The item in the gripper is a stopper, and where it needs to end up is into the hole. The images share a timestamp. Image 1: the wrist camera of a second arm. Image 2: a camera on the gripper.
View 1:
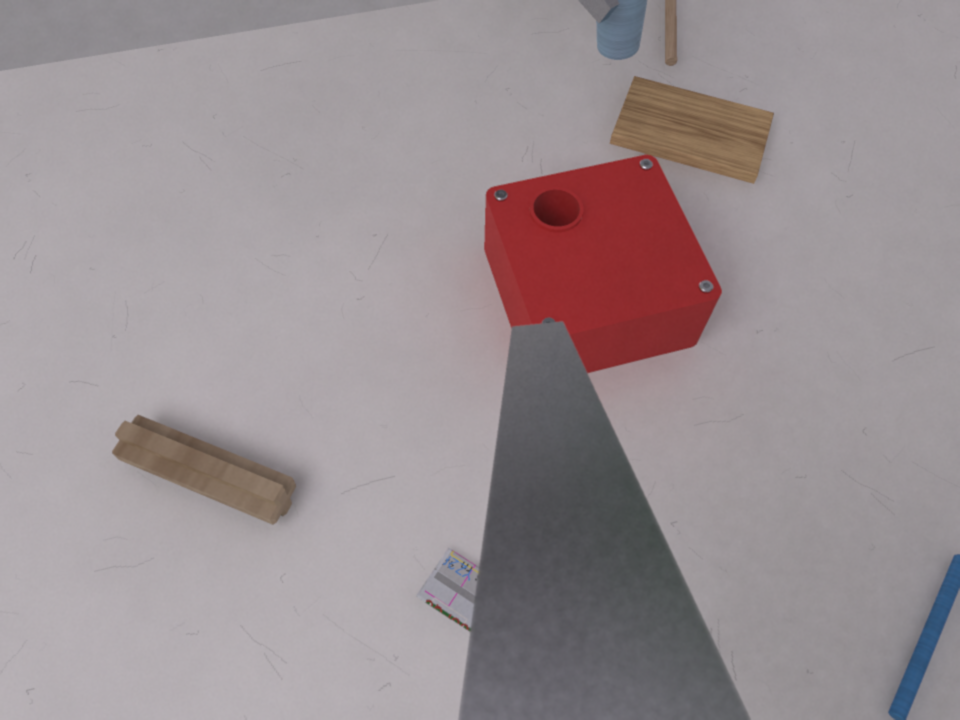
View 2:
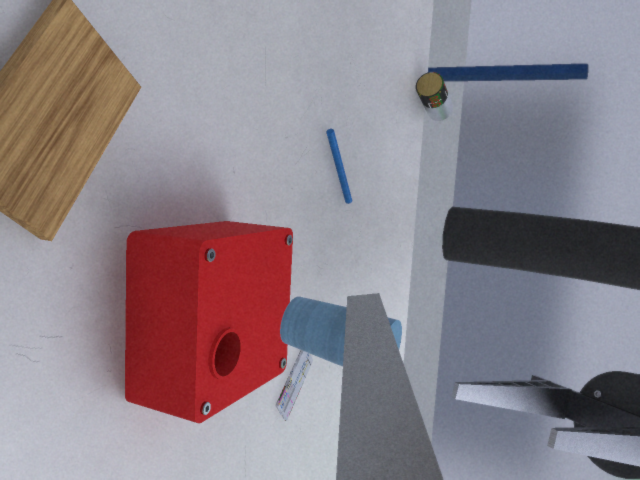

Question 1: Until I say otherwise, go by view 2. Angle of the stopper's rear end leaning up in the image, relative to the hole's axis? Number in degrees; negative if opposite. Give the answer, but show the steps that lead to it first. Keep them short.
Tip at (293, 320)
10 mm back along its center line: (322, 329)
If it were straight, that would be at (322, 325)
The difference has a component of 3.4 px down in the image
At about 3.41 px/mm, that's 3.4 / 3.41 = 1.0 mm
Its rear end leans asin(1.0 / 10) = 6° that way, so its tip points up in the image
Answer: -6
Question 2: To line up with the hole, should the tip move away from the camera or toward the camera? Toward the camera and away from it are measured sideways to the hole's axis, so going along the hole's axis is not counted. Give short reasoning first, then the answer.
View 2: tip at (293, 320), hole at (228, 354)
View 1: tip at (618, 44), hole at (556, 207)
Let g be the gap along the axis, d the offset away from view 2's camera, and s the offset downward in view 2
s ≈ -15.8 mm
In view 2 it looks 16.5 mm out along the axis: 0.84 g + 0.54 d + 0.02 s = 16.5
In view 1 it looks 58.3 mm out along the axis: 0.63 g - 0.77 d - 0.06 s = 58.3
Solving: g = 44.5 mm, d = -38.1 mm
Answer: Away
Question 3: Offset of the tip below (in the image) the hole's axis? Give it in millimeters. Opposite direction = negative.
-15.8
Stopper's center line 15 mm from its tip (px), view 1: (620, 8)
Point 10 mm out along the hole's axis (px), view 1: (559, 190)
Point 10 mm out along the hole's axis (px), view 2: (249, 359)
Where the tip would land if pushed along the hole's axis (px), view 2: (178, 298)
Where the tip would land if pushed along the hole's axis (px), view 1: (600, 134)
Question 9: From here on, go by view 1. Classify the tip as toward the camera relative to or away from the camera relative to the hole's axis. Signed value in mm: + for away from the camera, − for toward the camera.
39.6
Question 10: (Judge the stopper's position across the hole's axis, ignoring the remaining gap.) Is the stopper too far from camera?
Yes
